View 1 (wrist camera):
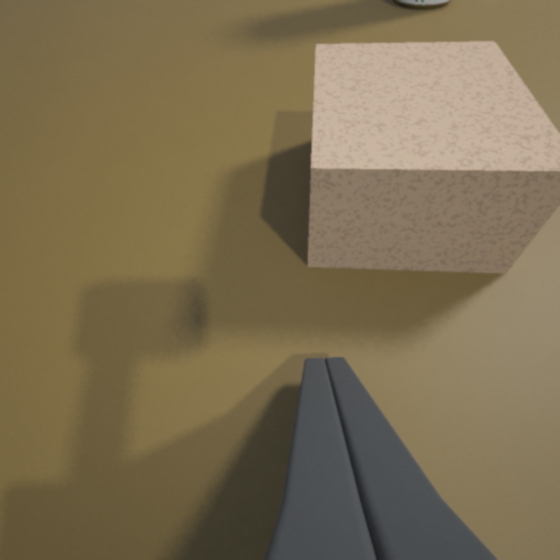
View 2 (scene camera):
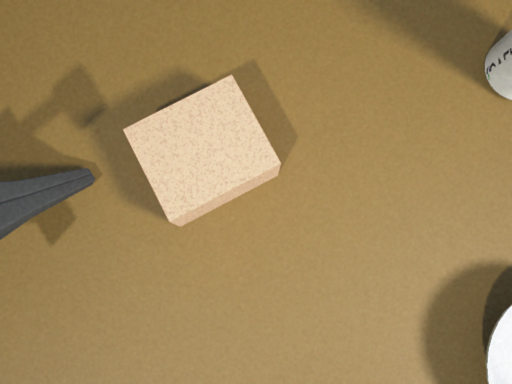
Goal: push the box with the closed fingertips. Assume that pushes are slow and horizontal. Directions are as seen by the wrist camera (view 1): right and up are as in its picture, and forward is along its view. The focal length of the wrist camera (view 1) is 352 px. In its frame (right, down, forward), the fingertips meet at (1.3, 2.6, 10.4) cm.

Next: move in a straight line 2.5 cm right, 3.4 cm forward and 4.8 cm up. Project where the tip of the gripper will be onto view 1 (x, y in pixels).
(376, 224)

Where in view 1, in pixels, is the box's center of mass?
(404, 150)

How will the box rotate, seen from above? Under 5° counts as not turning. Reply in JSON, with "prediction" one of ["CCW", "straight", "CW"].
{"prediction": "straight"}

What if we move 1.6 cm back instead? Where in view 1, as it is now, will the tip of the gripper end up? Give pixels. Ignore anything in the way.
(332, 383)
